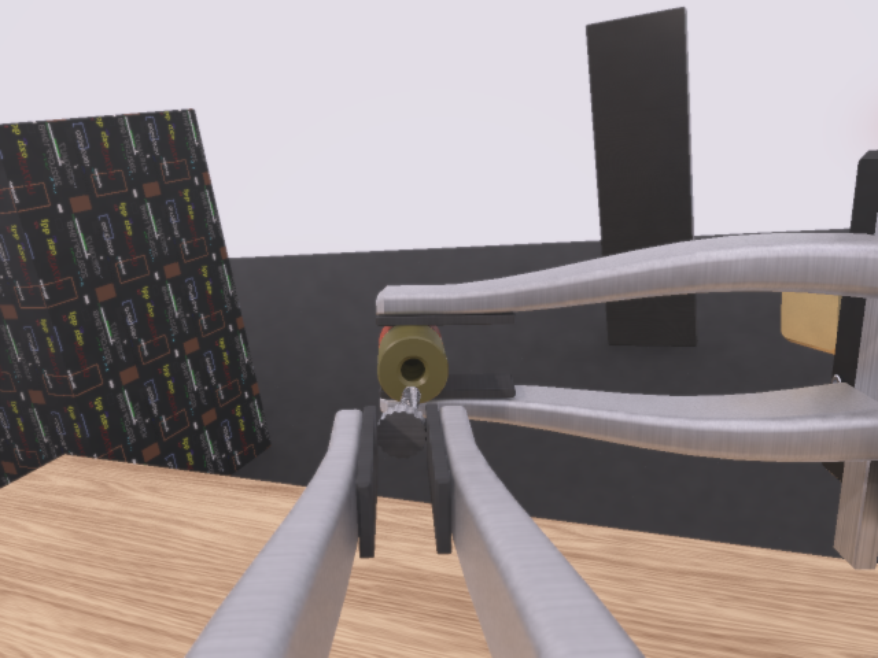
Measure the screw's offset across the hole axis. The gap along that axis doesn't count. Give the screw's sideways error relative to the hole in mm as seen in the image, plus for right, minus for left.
-0.7 mm
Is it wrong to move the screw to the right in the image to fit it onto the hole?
No
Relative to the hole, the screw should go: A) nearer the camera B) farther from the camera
A
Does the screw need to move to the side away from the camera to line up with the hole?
No
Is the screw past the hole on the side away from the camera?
Yes
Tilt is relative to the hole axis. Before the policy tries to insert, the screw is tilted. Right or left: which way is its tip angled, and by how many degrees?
Right, 7 degrees
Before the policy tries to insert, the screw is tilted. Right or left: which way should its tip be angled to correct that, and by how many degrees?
Left, 7 degrees
